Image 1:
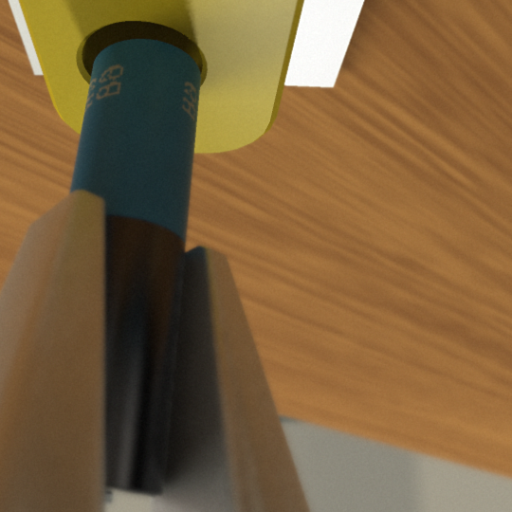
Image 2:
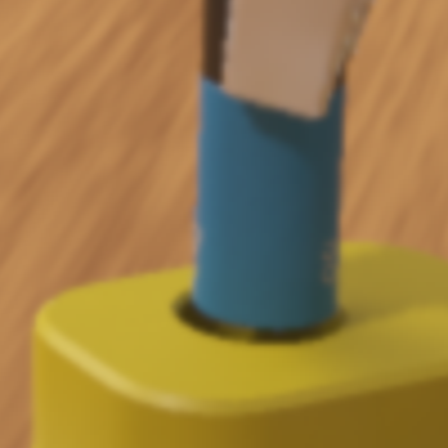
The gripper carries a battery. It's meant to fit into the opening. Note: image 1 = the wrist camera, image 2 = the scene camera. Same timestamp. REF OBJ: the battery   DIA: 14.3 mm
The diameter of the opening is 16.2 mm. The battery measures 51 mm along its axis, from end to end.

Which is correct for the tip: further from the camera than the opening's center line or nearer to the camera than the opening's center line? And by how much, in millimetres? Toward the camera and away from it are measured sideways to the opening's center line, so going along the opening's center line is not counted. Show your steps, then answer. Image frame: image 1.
Image 1: tip at (146, 73), opening at (141, 67)
Image 2: tip at (265, 304), opening at (259, 311)
Let g be the gap along the axis, d the offset away from image 1's camera, and s the offset to the right in image 1
s ≈ 0.8 mm
In image 1 it looks 0.7 mm out along the axis: 0.79 g + 0.62 d = 0.7
In image 2 it looks 0.6 mm across the axis (right is positive): -0.9 d + 0.44 s = 0.6
Solving: g = 1.1 mm, d = -0.3 mm
Answer: 0.3 mm nearer

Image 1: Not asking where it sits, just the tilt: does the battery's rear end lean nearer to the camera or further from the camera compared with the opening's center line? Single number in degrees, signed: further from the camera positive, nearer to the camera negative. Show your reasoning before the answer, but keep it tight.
If it were straight, the battery would be seen about 52° from end-on
It's seen about 52° from end-on
Its rear end leans 52 - 52 = 0°
Answer: 0

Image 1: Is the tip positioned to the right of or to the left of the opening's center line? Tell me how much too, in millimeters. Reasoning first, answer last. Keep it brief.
Tip at (146, 73), opening at (141, 67)
Gap along the axis ≈ 1.0 mm
Pushed straight in, it lands at (147, 67)
Its miss has a component of 6.3 px to the right
Scale that way ≈ 7.5 px/mm
Offset = 6.3 / 7.5 = 0.8 mm
Answer: 0.8 mm right

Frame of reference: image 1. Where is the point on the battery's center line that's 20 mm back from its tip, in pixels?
(127, 209)

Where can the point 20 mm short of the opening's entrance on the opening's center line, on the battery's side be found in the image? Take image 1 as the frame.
(122, 201)

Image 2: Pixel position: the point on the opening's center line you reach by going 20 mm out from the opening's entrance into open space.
(265, 122)

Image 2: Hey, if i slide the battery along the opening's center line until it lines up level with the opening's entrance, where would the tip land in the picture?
(264, 314)

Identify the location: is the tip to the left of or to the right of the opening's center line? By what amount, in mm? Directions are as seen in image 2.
0.6 mm right
